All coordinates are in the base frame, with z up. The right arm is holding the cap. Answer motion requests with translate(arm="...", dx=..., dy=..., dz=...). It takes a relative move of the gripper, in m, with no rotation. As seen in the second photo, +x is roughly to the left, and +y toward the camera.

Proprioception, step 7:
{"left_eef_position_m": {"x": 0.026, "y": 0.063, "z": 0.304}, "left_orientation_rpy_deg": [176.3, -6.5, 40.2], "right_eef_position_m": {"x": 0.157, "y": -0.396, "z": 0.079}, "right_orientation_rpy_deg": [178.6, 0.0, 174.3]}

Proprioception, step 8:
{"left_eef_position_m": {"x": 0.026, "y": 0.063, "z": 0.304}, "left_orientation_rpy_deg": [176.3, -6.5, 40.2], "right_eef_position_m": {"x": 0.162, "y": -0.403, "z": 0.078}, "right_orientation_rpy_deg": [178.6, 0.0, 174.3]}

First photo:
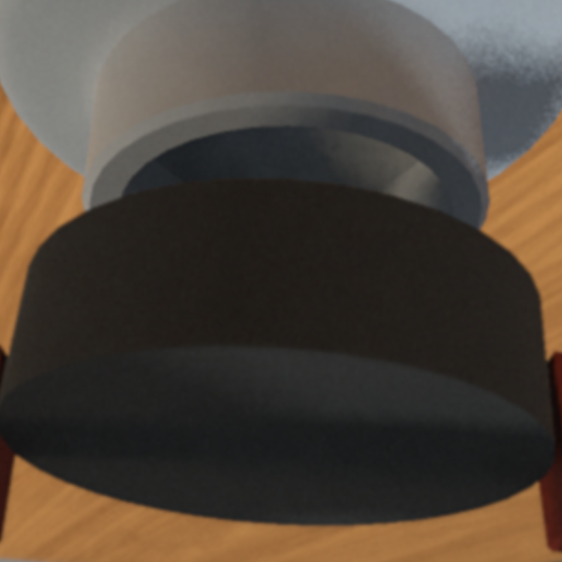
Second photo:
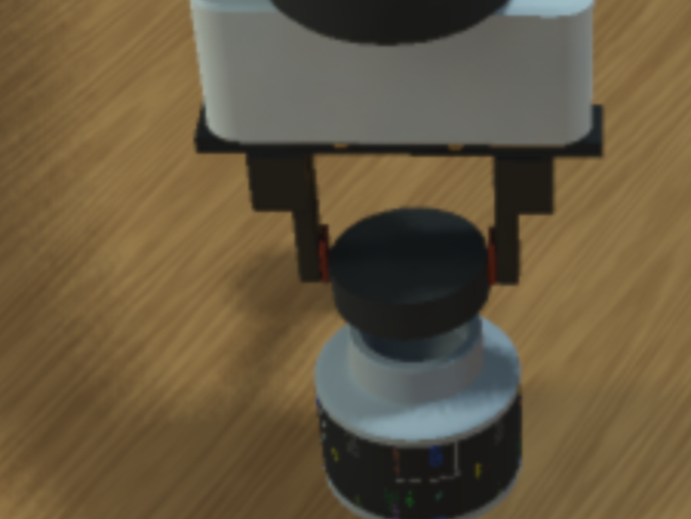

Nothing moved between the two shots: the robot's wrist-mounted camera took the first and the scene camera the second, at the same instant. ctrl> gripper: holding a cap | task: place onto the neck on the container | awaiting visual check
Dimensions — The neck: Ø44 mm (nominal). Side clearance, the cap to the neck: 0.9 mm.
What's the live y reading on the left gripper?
0.063
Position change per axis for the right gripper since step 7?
{"x": 0.005, "y": -0.007, "z": -0.001}
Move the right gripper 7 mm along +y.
translate(arm="right", dx=0.000, dy=0.007, dz=0.000)
